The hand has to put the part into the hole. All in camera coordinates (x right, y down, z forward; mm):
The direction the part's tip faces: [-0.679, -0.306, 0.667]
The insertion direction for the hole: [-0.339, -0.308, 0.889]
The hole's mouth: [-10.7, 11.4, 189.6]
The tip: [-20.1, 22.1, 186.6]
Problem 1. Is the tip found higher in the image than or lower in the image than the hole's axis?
Lower

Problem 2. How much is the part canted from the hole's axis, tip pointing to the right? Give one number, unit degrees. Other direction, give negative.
-23

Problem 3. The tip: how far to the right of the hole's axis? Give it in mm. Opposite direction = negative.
-11.0

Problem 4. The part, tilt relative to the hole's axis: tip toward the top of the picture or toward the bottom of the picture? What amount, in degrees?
Up, 4°
